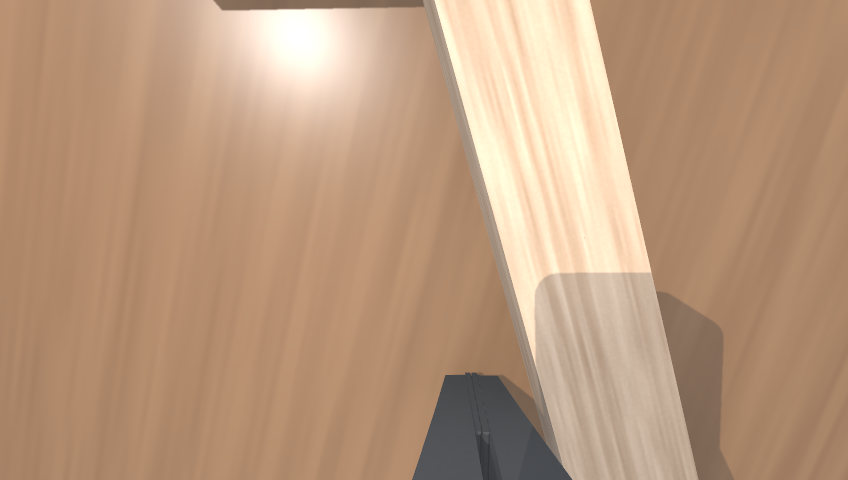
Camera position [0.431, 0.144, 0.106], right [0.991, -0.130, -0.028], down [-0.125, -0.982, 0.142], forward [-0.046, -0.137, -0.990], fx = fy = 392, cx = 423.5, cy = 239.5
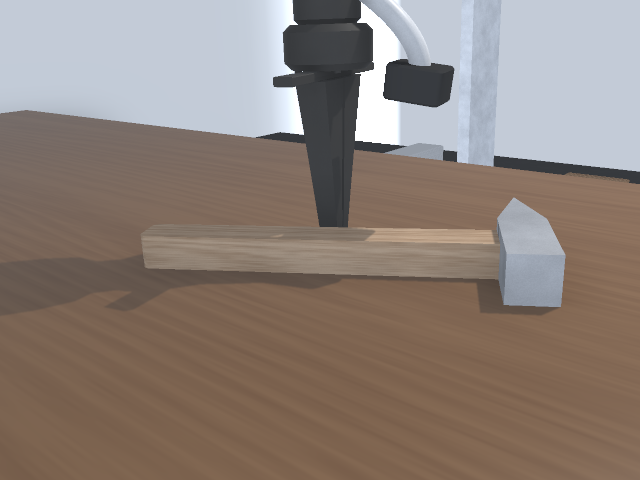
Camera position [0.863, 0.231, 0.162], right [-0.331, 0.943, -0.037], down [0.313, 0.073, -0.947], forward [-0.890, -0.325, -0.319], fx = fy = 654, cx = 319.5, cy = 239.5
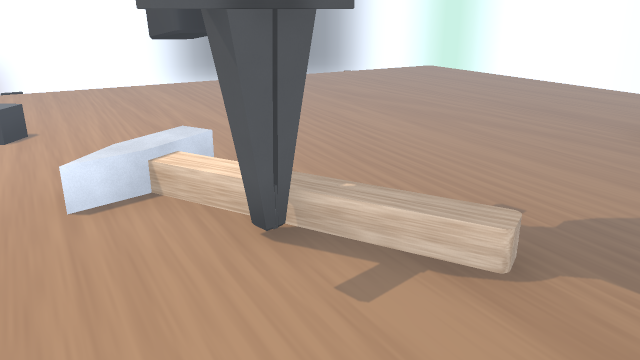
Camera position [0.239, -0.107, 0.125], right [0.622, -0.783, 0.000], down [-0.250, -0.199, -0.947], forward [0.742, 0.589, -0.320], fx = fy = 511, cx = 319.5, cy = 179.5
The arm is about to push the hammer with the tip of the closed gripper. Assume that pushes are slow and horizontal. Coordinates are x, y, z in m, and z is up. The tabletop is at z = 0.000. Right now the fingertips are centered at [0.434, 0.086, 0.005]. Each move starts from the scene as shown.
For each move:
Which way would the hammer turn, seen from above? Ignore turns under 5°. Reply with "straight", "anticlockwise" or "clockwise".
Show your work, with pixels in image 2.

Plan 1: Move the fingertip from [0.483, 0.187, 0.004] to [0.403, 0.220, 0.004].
Center of mass: [498, 251]
Path: [465, 283] to [528, 245]
Looking along the push, its line passes 0.002 m left of the center of mass.
The fingertip meets that side 32° from head-on, so it slides along it, and the force ends up left of the center of mass.
That turns it clockwise.
Answer: clockwise

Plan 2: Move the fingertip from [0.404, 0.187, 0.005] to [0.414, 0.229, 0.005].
Center of mass: [498, 251]
Path: [480, 242] to [540, 251]
Looking along the push, its line passes 0.041 m left of the center of mass.
Pushing on the left turns it clockwise.
Answer: clockwise

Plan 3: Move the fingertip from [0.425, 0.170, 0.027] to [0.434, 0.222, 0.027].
Center of mass: [498, 251]
Path: [453, 220] to [530, 229]
Looking along the push, its line passes 0.019 m left of the center of mass.
Pushing on the left turns it clockwise.
Answer: clockwise

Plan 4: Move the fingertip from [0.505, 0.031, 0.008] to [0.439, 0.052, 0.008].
Center of mass: [498, 251]
Path: [222, 268] to [288, 239]
Looking along the push, its line passes 0.147 m left of the center of mass.
Pushing on the left turns it clockwise.
Answer: clockwise

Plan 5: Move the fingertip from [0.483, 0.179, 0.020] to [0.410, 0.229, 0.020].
Center of mass: [498, 251]
Path: [453, 258] to [542, 228]
Looking along the push, its line passes 0.001 m left of the center of mass.
The fingertip meets that side 44° from head-on, so it slides along it, and the force ends up left of the center of mass.
That turns it clockwise.
Answer: clockwise
